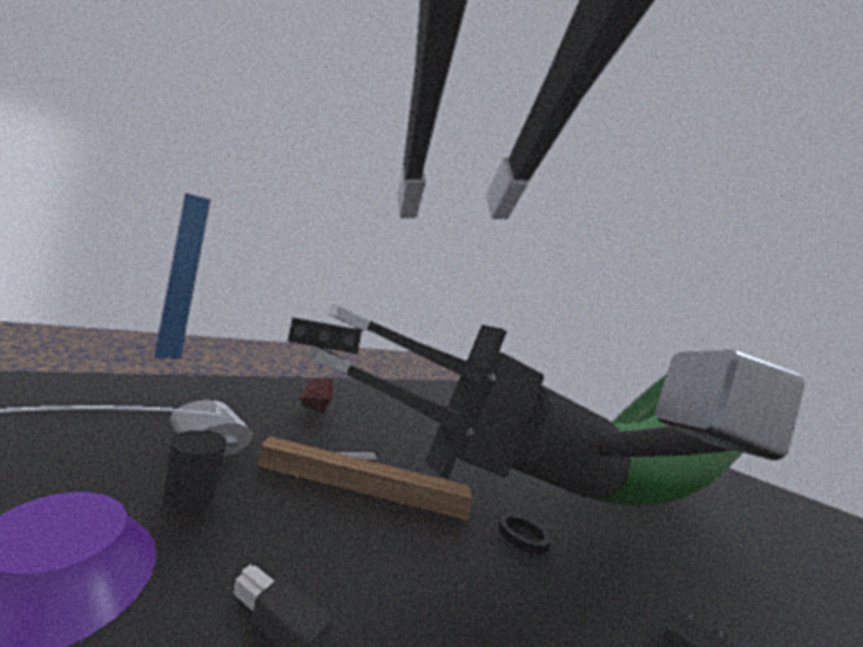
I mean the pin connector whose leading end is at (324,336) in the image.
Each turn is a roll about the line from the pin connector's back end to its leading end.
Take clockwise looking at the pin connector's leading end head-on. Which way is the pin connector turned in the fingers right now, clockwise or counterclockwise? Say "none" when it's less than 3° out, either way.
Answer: counterclockwise
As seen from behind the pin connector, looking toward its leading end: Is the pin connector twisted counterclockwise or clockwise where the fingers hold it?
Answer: clockwise
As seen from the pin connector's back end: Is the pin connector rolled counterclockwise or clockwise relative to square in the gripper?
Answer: clockwise
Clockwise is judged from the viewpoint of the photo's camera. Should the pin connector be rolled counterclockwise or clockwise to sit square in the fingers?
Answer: clockwise
